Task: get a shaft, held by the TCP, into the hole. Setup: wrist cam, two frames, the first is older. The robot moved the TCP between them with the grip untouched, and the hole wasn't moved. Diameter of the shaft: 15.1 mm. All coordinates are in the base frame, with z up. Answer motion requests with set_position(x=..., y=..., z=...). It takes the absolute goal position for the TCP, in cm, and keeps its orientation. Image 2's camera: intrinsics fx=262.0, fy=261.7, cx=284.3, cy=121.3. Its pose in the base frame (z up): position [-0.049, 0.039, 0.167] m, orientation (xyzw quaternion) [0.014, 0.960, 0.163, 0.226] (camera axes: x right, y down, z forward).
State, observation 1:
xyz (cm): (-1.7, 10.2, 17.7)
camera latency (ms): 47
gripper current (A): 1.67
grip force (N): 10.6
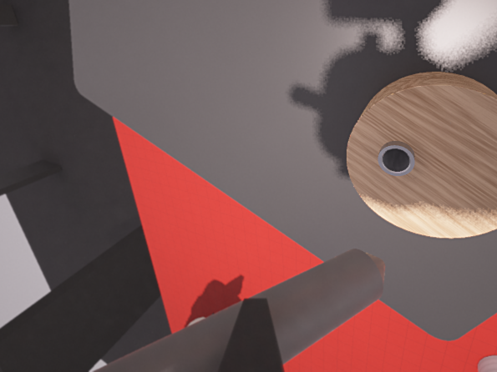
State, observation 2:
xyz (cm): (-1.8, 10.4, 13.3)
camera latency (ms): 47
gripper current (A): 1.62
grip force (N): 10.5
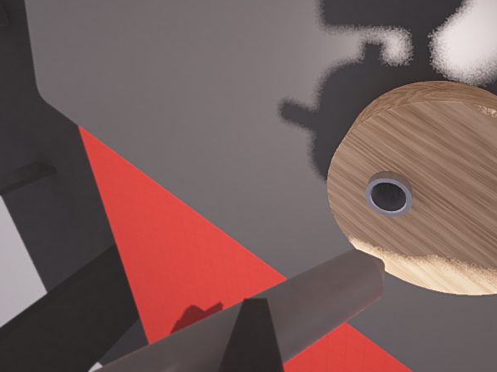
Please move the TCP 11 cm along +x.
set_position(x=9.2, y=10.4, z=13.3)
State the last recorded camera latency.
47 ms
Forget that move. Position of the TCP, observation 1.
(-1.7, 10.2, 17.7)
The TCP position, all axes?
(-1.8, 10.4, 13.3)
